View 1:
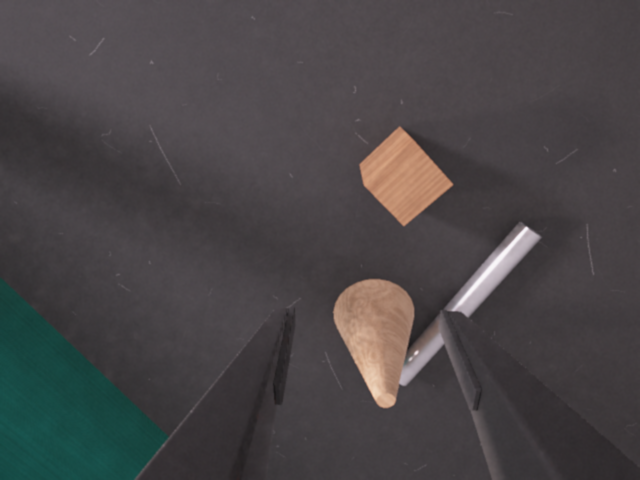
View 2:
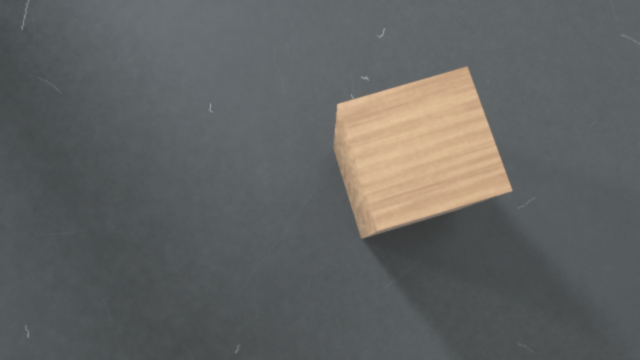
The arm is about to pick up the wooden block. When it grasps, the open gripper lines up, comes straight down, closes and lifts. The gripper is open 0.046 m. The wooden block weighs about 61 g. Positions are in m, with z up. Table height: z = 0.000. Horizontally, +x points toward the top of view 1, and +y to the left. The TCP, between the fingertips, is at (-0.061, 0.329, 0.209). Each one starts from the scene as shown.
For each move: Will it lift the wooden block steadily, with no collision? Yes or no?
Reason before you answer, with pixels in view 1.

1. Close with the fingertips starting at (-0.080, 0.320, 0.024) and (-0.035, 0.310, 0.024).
Open fingertips: (362, 199) and (377, 139)
Their height above the table: 0.024 m
Way in: clear.
The fingers overlap it by 0.038 m from their tips.
They meet a corner or a slope.
That's too steep for friction to hold.
Answer: No

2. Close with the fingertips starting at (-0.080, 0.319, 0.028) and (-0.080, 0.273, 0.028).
Open fingertips: (362, 200) and (424, 201)
Their height above the table: 0.028 m
Way in: clear.
The fingers overlap it by 0.033 m from their tips.
They meet a corner or a slope.
That's too steep for friction to hold.
Answer: No
